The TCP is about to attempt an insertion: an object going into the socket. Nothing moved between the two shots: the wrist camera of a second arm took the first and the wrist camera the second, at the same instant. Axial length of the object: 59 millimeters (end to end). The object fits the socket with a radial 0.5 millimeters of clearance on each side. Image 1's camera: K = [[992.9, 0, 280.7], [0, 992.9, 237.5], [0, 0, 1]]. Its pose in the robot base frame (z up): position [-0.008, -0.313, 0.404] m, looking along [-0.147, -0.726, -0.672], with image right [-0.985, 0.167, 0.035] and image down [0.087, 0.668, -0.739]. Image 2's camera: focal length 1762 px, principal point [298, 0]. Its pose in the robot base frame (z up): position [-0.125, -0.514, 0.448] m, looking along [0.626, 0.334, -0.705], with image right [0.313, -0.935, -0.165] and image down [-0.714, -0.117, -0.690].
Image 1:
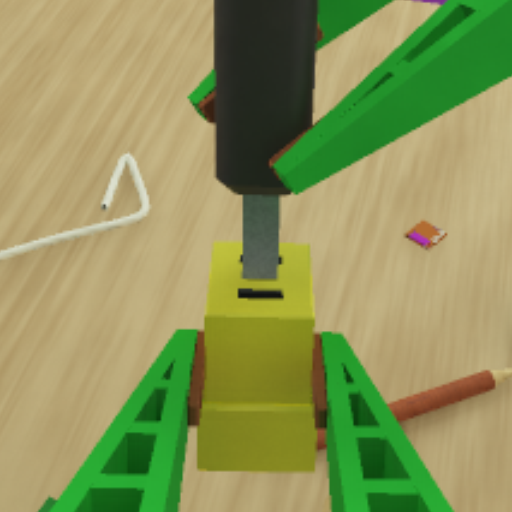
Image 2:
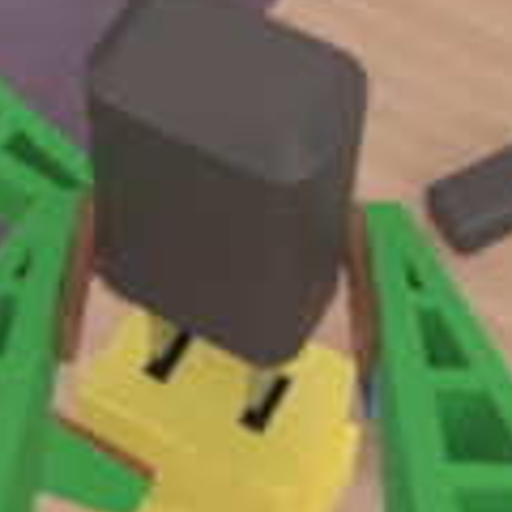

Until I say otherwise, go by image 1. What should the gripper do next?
It's lined up and straight, so push it straight in.
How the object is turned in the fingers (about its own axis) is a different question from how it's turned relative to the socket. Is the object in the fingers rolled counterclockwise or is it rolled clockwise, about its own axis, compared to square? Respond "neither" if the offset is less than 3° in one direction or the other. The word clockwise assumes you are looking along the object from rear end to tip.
Clockwise
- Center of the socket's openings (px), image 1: [260, 276]
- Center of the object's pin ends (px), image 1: [260, 261]
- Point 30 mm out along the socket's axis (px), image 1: [264, 124]
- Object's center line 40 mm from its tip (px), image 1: [265, 48]
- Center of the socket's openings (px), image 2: [217, 375]
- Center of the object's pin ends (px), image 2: [216, 359]
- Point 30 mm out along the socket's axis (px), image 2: [223, 245]
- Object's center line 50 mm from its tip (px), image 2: [225, 115]
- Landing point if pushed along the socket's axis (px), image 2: [215, 373]
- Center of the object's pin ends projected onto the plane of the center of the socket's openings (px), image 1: [260, 277]
